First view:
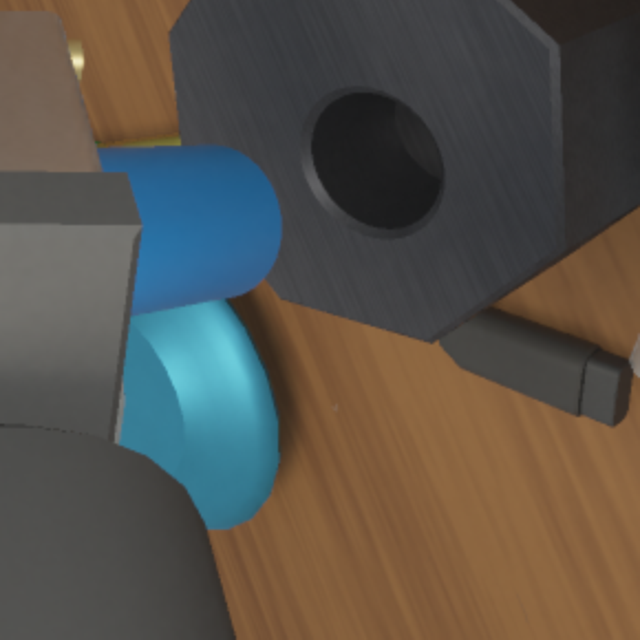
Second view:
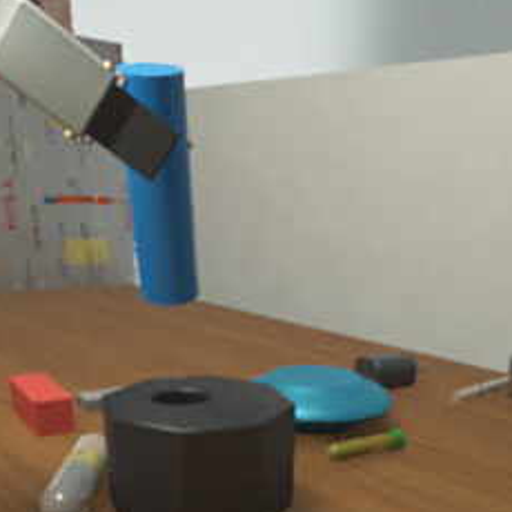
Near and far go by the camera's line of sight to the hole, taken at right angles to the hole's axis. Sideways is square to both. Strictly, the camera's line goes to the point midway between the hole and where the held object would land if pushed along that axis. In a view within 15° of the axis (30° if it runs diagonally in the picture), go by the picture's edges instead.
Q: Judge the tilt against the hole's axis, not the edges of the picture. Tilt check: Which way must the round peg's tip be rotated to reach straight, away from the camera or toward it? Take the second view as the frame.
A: The tip must be rotated 16° toward the camera.
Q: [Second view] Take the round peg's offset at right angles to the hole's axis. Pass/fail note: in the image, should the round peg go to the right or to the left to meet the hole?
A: To the right
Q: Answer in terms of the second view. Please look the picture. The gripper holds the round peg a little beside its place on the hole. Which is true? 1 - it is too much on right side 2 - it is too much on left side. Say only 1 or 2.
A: 2
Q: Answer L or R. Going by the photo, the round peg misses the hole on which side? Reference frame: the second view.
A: L
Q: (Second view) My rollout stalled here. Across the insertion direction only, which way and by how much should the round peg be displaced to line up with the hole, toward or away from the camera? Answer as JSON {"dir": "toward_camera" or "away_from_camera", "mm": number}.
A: {"dir": "away_from_camera", "mm": 5.1}
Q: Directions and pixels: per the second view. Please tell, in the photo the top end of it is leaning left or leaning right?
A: left
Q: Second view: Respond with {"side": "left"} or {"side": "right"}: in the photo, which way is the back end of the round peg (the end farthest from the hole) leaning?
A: {"side": "left"}
